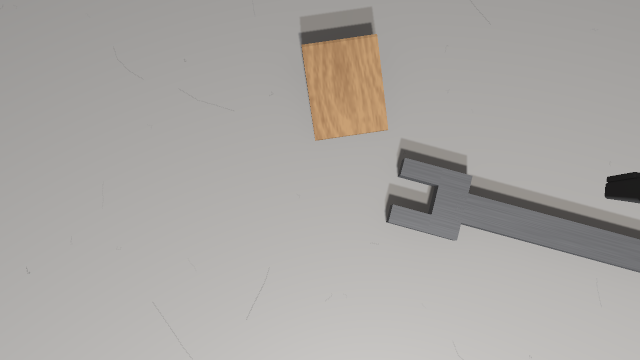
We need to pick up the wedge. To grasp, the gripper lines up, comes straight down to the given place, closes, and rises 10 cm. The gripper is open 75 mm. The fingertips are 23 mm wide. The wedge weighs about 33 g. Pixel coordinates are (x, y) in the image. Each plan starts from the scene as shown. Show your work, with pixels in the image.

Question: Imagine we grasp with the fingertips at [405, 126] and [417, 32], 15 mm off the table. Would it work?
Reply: Way in: clear.
Between the pads: nothing. They close 13 mm to the side of it.
Answer: No.

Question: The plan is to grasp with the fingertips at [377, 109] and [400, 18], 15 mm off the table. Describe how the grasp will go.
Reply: Way in: clear.
The fingers overlap it by 6 mm from their tips.
They meet a corner or a slope.
That's too steep for friction to hold.
Answer: It slips out of the fingers as they lift.
